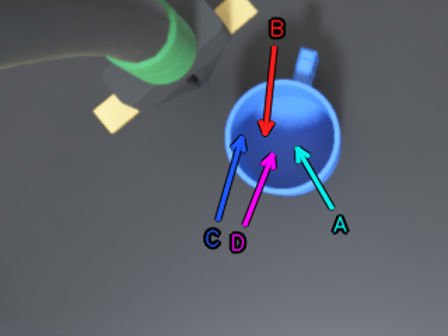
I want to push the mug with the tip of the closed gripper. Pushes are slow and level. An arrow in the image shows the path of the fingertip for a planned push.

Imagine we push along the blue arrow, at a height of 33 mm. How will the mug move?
It slides, and turns clockwise by about 25° (seen from above).
